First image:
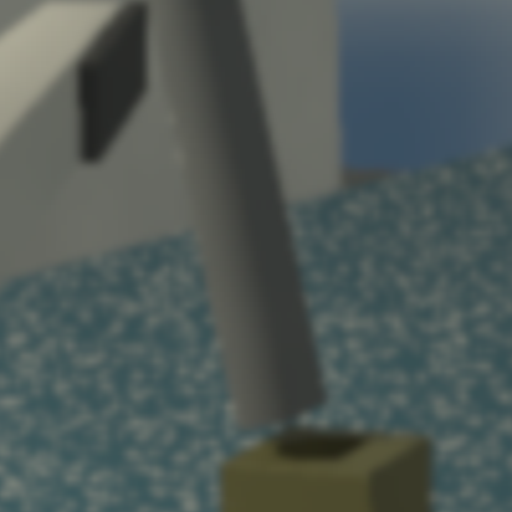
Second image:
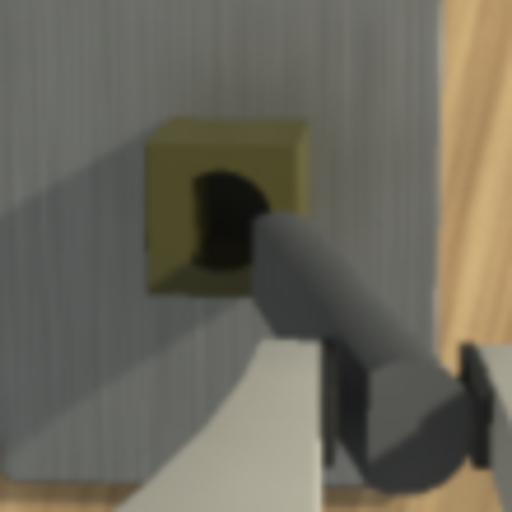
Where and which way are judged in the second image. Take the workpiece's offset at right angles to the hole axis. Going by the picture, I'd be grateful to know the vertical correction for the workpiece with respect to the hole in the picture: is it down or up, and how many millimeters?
Up, 4.3 mm
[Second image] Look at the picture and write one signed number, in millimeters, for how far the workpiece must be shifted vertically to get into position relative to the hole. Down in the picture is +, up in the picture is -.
-4.3 mm
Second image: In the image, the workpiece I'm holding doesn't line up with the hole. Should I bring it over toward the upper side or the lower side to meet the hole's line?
upper
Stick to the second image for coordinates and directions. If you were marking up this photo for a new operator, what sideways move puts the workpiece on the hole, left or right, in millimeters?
Left, 7.6 mm
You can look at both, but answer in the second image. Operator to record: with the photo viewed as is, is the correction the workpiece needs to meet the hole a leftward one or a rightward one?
Leftward
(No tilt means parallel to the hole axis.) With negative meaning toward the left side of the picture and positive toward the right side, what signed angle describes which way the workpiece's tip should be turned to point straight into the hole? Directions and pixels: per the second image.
+12°
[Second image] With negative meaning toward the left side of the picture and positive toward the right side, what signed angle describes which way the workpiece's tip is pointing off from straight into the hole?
-12°
